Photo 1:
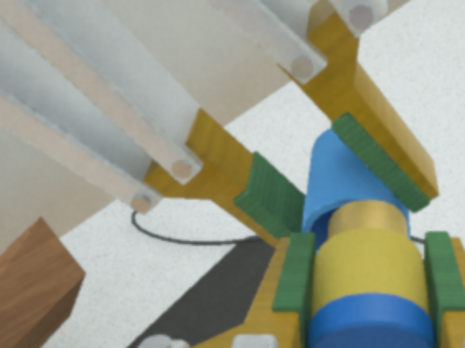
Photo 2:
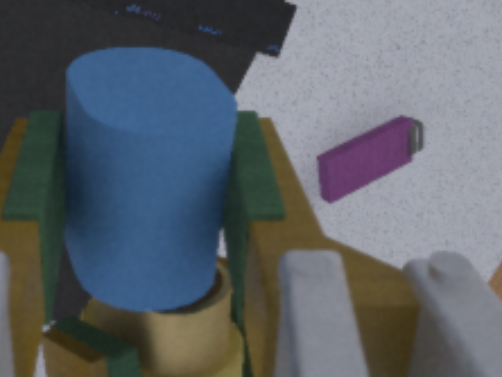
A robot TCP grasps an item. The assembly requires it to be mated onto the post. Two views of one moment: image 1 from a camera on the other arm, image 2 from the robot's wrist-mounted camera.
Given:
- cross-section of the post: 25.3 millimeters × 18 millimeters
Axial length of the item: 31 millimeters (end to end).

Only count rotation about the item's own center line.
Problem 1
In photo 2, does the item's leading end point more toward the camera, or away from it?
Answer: away
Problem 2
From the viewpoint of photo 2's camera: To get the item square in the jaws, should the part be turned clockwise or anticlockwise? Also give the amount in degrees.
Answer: clockwise, 16°
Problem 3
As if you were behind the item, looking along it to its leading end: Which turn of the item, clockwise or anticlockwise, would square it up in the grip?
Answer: clockwise
